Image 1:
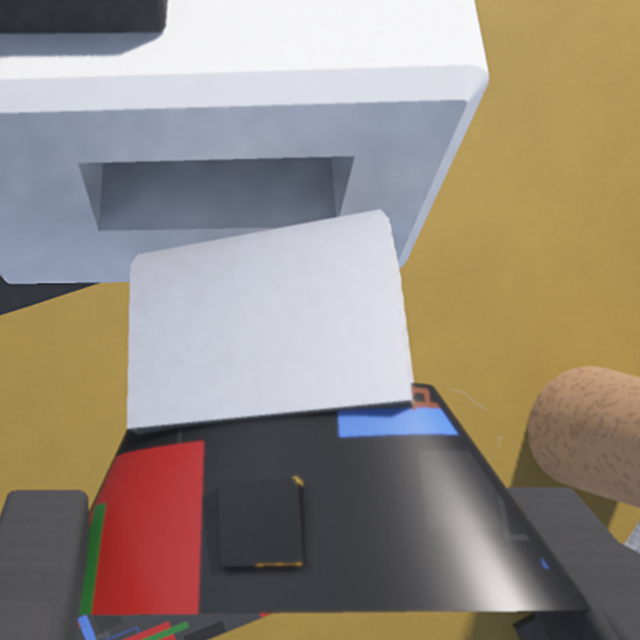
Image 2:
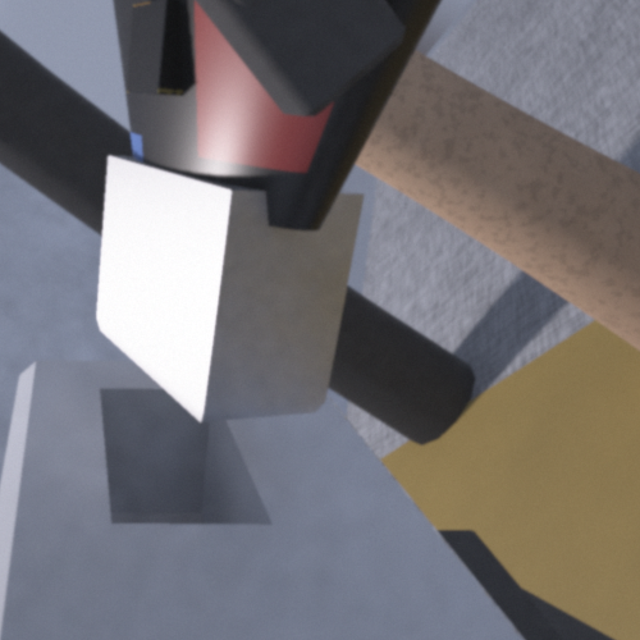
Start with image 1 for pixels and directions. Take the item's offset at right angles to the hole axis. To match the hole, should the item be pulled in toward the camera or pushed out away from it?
Pulled in

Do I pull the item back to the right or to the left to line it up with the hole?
left

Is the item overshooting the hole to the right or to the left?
right

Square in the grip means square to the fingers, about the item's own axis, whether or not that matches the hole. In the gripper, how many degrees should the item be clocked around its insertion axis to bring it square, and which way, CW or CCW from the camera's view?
22° CW

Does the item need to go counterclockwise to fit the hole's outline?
No

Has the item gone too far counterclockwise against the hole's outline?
Yes

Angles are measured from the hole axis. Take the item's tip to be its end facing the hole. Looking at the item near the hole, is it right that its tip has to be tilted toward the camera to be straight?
No

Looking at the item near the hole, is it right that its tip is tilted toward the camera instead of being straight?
Yes
